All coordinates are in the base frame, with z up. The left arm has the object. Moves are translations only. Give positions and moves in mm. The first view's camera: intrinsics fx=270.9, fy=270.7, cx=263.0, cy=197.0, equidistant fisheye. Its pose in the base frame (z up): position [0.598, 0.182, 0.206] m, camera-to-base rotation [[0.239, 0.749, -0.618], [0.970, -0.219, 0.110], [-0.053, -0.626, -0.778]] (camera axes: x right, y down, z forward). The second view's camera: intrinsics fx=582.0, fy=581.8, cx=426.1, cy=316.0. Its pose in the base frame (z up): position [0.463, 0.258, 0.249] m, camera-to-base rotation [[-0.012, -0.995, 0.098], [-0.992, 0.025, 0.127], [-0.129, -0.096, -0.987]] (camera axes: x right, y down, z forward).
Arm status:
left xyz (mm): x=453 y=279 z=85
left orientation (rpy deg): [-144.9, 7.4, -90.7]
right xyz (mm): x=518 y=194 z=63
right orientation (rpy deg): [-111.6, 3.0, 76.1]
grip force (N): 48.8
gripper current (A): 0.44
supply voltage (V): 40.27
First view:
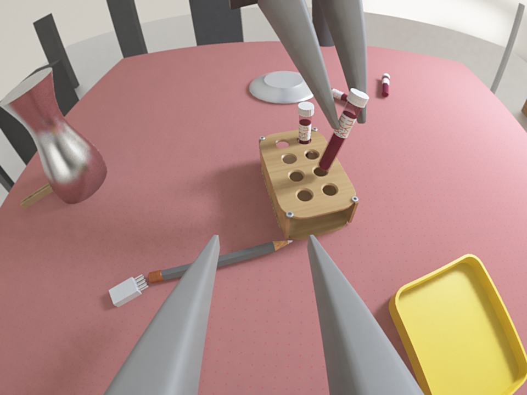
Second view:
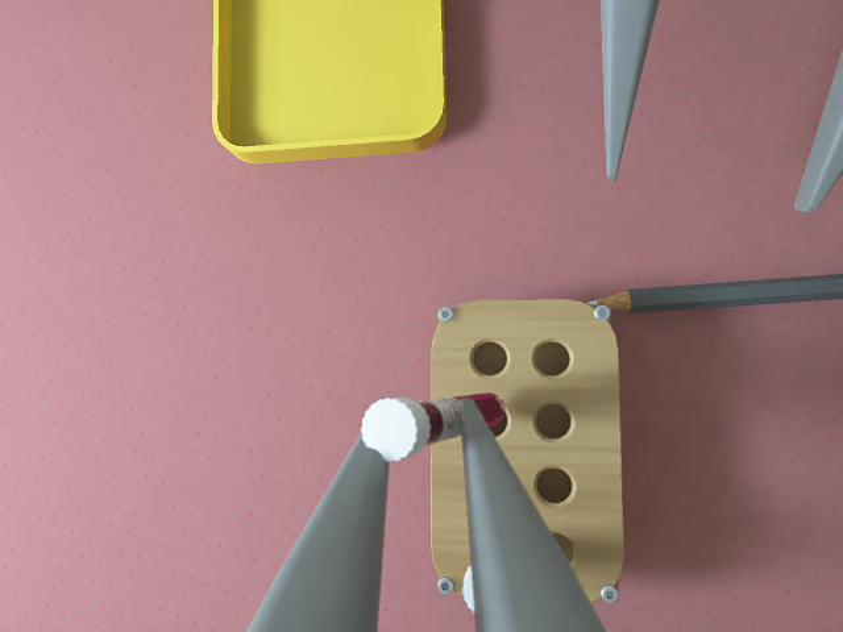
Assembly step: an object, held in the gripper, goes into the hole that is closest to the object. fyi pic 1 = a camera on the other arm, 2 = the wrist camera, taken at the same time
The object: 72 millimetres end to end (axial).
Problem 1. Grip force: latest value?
48.8 N
